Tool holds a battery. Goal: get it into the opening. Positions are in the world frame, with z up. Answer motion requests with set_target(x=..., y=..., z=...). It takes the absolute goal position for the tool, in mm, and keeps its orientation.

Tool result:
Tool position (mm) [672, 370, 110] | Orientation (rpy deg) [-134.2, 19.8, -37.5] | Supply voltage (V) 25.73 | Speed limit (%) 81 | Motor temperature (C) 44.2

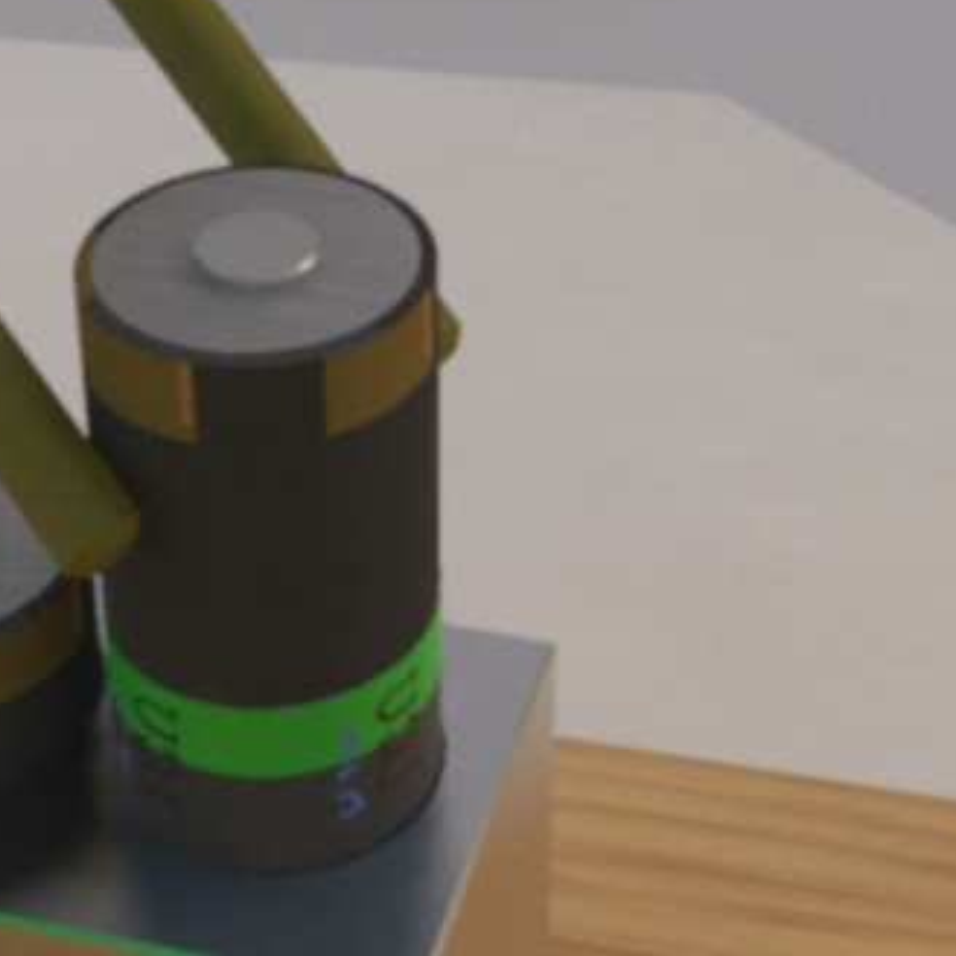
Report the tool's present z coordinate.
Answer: 110
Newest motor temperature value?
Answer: 44.2 C
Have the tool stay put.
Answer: set_target(x=672, y=370, z=110)
